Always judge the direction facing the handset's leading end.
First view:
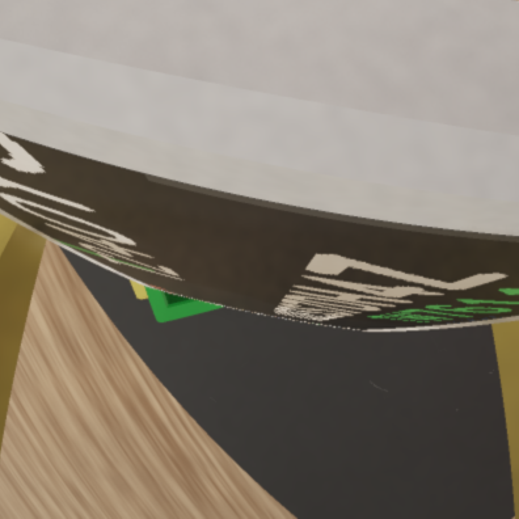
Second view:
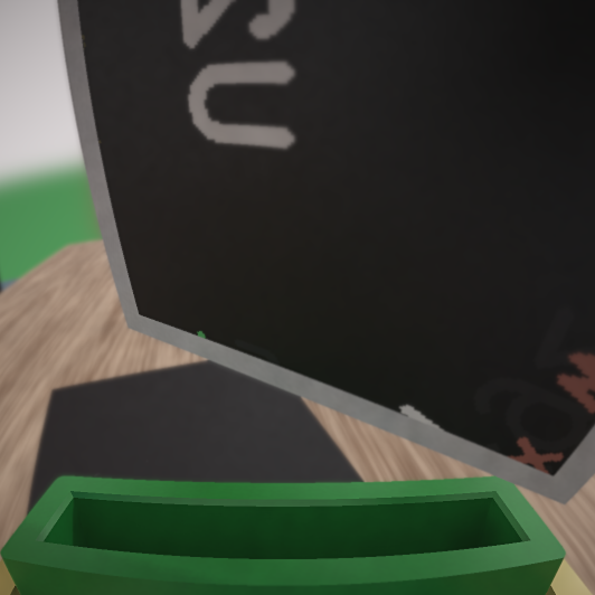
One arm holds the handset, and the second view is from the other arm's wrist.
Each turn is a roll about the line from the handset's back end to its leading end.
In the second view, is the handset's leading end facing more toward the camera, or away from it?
away
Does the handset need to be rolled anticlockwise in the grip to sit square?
no
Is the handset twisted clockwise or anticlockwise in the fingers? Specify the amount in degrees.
10.2° anticlockwise
